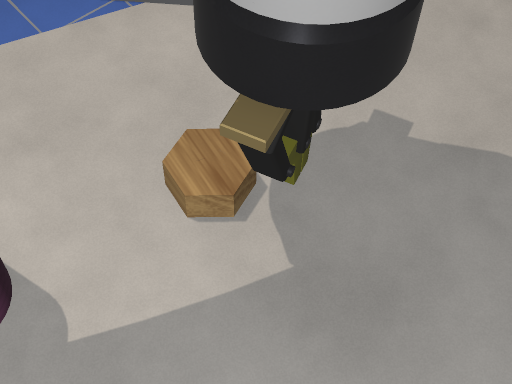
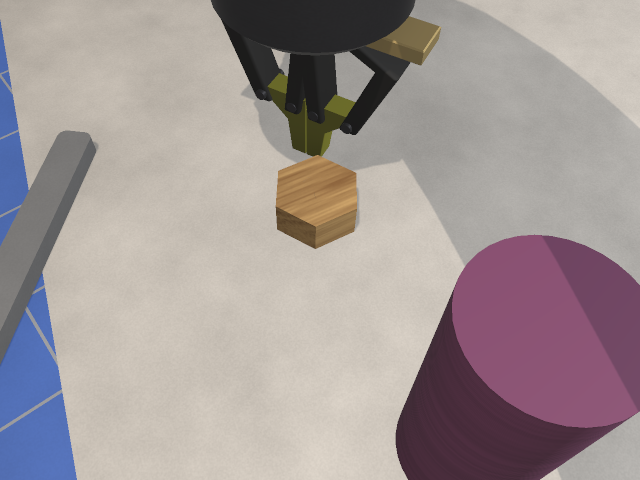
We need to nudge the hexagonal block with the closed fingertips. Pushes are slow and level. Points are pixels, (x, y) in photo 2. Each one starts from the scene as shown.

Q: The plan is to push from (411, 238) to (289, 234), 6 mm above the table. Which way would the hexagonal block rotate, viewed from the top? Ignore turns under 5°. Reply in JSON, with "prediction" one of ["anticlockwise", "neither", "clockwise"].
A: {"prediction": "clockwise"}

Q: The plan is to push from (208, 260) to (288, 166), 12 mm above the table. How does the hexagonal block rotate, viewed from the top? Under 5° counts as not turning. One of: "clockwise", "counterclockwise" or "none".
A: clockwise

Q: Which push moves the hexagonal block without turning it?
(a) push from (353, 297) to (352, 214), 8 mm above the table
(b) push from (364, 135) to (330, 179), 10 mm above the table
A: (b)

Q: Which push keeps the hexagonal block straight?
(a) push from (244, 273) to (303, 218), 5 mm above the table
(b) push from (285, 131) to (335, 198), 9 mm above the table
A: (a)

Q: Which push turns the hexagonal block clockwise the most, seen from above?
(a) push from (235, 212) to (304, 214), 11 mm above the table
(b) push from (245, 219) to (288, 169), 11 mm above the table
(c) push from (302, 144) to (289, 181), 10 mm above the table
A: (b)
